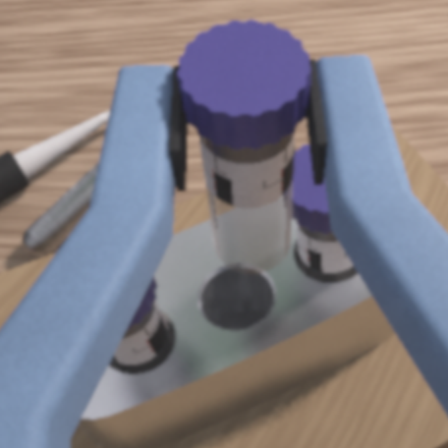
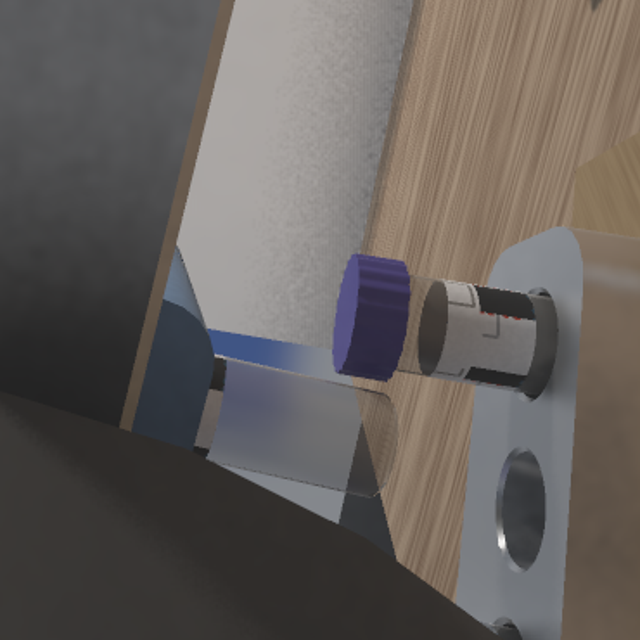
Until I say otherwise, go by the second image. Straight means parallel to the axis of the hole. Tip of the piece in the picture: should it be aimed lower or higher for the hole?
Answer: higher
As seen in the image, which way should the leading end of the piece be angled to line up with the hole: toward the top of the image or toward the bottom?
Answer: top
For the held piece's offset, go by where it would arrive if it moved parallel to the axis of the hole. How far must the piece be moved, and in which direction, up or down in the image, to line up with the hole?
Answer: 6 mm down
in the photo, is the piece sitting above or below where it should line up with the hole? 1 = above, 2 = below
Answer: 1
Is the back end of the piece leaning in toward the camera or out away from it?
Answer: toward
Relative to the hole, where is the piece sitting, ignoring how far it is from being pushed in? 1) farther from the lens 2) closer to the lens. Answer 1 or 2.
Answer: 2
